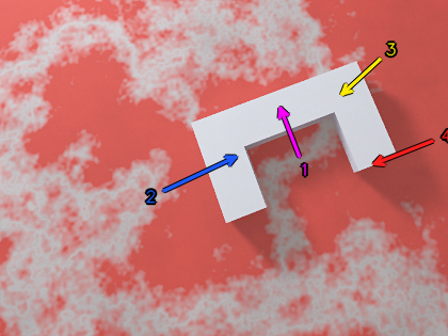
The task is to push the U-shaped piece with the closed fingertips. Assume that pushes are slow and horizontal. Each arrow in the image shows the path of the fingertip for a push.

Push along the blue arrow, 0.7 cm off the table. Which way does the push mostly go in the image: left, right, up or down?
right

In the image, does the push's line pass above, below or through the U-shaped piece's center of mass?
Through it

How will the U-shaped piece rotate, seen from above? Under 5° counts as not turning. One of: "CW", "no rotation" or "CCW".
no rotation
